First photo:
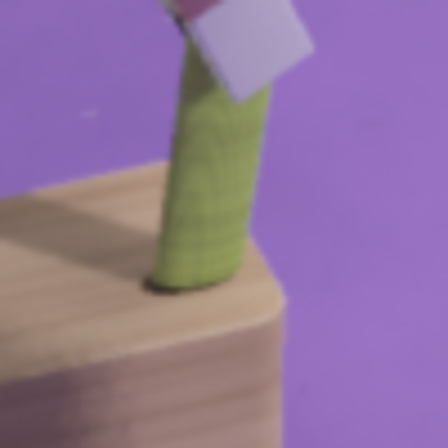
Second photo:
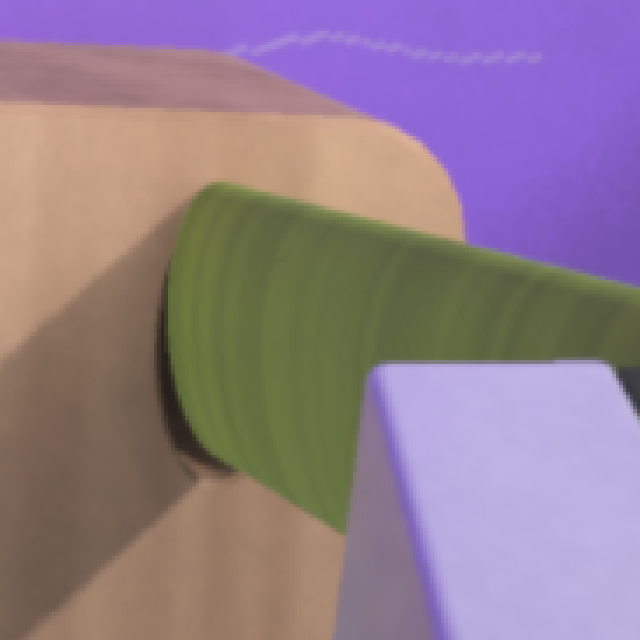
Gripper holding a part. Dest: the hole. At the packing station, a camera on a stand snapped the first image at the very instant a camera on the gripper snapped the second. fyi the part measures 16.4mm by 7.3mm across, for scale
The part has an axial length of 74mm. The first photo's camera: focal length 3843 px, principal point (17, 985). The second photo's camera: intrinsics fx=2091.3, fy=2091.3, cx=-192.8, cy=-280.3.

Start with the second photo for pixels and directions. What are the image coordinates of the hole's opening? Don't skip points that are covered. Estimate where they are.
(221, 343)

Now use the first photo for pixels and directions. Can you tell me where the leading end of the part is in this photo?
(197, 270)

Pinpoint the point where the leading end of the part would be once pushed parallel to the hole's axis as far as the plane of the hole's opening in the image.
(197, 274)

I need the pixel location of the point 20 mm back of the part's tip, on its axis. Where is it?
(211, 176)

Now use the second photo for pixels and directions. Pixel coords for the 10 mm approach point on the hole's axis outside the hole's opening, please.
(270, 390)

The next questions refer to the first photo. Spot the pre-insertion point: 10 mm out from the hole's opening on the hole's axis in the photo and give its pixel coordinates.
(188, 229)

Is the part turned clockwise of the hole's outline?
No.

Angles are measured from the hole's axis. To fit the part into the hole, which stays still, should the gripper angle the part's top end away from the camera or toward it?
Angle the top end 3 degrees away from the camera.

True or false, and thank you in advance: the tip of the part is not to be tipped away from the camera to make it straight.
True

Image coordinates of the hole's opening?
(188, 277)

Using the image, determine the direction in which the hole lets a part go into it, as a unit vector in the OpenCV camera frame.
[0.03, 0.67, 0.75]

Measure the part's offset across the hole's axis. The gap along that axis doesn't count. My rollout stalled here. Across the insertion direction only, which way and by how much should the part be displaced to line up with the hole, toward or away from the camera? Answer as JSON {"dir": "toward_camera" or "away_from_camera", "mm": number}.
{"dir": "toward_camera", "mm": 0.7}

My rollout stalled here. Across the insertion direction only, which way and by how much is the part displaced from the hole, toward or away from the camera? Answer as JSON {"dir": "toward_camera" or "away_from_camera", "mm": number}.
{"dir": "away_from_camera", "mm": 0.7}

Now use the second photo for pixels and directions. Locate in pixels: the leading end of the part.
(225, 319)

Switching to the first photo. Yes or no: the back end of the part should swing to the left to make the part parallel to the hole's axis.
Yes

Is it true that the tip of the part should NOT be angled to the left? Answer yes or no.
yes

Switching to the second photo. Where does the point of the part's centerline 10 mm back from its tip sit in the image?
(289, 347)

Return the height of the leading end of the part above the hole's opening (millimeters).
0.9

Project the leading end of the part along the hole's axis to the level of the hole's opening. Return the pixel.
(221, 315)

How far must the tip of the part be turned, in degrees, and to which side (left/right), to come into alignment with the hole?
5 degrees, right

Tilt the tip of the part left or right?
Right
